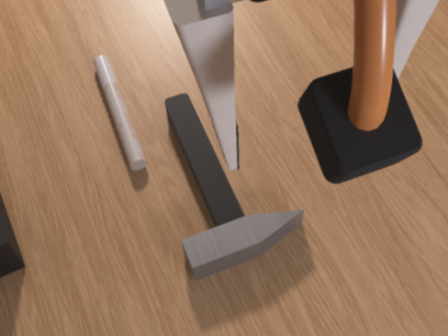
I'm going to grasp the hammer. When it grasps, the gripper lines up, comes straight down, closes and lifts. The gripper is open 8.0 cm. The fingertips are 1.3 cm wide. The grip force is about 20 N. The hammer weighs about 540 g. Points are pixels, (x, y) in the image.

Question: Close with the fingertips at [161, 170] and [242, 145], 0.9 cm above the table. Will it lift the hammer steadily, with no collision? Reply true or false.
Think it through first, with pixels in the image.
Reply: Way in: clear.
The fingers overlap it by 1.2 cm from their tips.
Width at the pads: 2.4 cm
Once gripped, the pads press on it head-on.
Weight: about 540 g
Center of mass: [232, 235], 8.8 cm horizontally from the middle of where it's gripped
That's more twist than the pads can resist.
Answer: false
